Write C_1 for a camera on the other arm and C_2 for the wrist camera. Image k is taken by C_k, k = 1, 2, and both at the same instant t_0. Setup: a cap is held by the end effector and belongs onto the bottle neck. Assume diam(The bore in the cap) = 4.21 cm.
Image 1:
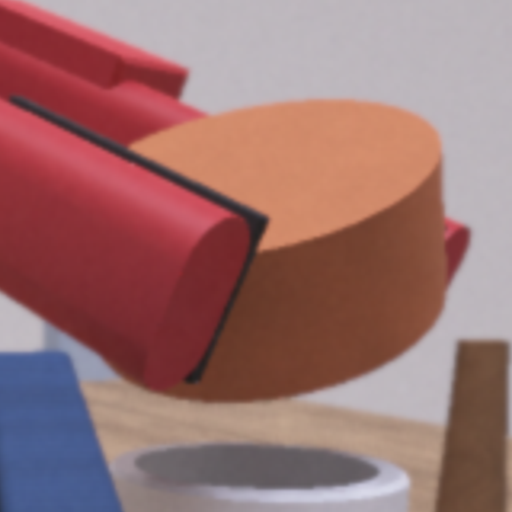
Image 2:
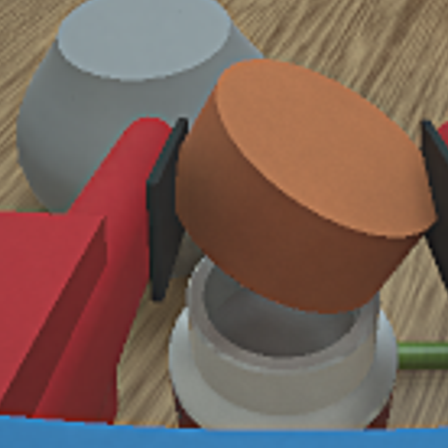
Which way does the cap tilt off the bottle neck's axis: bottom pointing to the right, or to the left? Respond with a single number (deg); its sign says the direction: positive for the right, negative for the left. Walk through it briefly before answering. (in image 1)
Bottom at [262, 308]
20 mm back along its center line: [244, 172]
If it were straight, that would be at [268, 158]
The difference has a component of 23.6 px to the left
At about 7.91 px/mm, that's 23.6 / 7.91 = 3.0 mm
Its back end leans asin(3.0 / 20) = 9° that way, so its bottom points to the right
Answer: 9
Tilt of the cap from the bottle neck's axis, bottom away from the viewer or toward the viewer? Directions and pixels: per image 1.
Away
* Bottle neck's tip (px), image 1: [253, 464]
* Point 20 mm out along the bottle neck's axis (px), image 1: [259, 321]
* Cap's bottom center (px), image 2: [279, 219]
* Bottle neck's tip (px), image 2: [283, 293]
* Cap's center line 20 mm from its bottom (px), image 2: [332, 141]
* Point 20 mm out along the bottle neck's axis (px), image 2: [283, 225]
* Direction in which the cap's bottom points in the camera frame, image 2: [-0.48, 0.78, 0.40]
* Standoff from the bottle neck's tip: 21.7 mm
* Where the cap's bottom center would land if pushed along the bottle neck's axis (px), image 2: [279, 293]
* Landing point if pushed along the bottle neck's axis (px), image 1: [256, 464]
